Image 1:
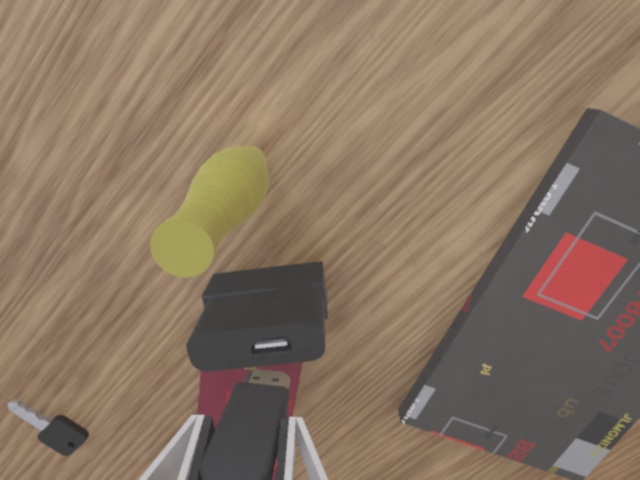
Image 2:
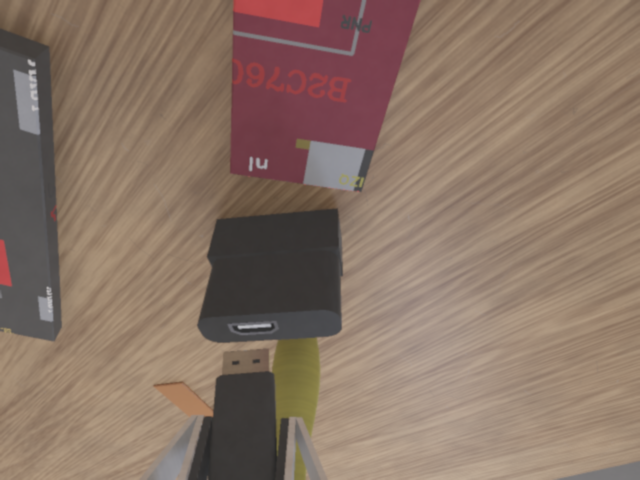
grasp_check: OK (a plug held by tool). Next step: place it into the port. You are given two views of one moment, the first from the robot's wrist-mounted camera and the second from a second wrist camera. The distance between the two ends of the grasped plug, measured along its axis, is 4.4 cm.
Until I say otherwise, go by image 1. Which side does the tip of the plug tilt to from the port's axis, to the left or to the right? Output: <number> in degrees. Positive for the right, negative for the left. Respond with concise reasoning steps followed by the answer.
Tip at (269, 375)
30 mm back along its center line: (243, 452)
If it were straight, that would be at (255, 452)
The difference has a component of 12.4 px to the left
At about 3.82 px/mm, that's 12.4 / 3.82 = 3.2 mm
Its rear end leans asin(3.2 / 30) = 6° that way, so its tip points to the right
So: +6
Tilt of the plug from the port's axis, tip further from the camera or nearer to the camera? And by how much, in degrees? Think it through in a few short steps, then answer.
Tip at (269, 375)
30 mm back along its center line: (243, 452)
If it were straight, that would be at (255, 452)
The difference has a component of 3.2 px further from the camera
At about 2.82 px/mm, that's 3.2 / 2.82 = 1.1 mm
Its rear end leans asin(1.1 / 30) = 2° that way, so its tip points nearer to the camera
So: 2° nearer
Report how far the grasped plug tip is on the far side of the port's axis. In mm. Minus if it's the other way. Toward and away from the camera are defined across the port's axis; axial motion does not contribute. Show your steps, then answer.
Image 1: tip at (269, 375), port at (270, 346)
Image 2: tip at (246, 353), port at (254, 328)
Let g be the gap along the axis, d the offset away from image 1's camera, and s the offset to the right in image 1
s ≈ 1.1 mm
In image 1 it looks 9.2 mm out along the axis: 0.59 g + 0.8 d - 0.01 s = 9.2
In image 2 it looks 7.9 mm out along the axis: 0.85 g - 0.53 d = 7.9
Solving: g = 11.3 mm, d = 3.2 mm
So: +3.2
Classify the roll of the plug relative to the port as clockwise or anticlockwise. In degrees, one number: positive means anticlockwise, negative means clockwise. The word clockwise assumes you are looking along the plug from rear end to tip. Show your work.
Across its tip, its midline runs from (248, 373) to (290, 377)
Matched to the port, that would run from (248, 376) to (289, 375)
So it's rolled about 9° clockwise
So: -9
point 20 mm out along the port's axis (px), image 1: (263, 386)
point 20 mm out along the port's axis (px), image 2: (246, 384)
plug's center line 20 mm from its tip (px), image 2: (245, 416)
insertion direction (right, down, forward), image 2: [0.01, -0.71, 0.70]
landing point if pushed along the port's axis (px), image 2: (251, 322)
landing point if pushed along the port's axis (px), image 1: (272, 354)
